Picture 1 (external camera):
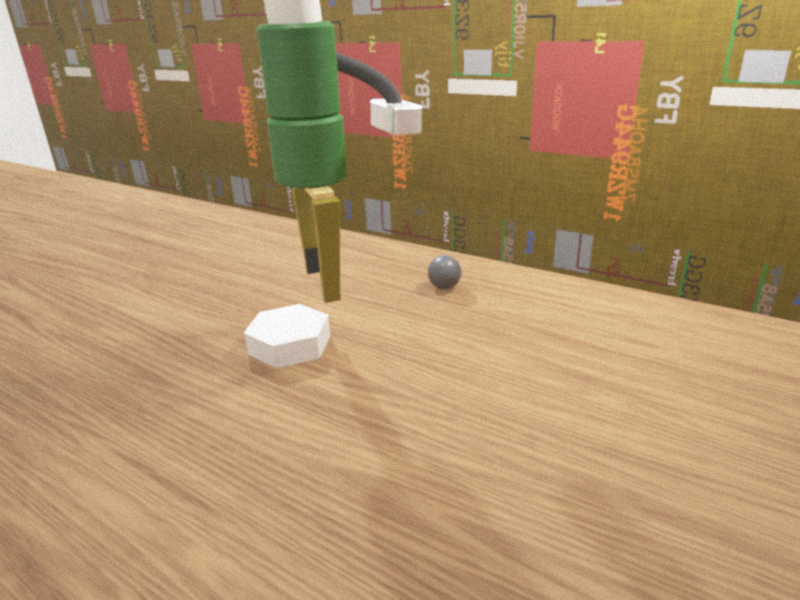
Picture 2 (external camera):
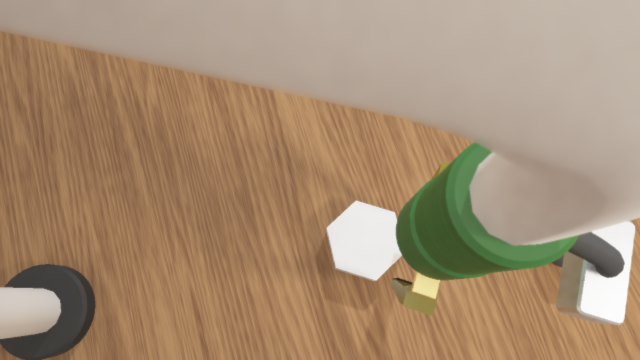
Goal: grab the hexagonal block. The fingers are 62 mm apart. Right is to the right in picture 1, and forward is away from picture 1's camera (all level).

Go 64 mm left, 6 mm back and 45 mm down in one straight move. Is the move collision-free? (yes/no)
no
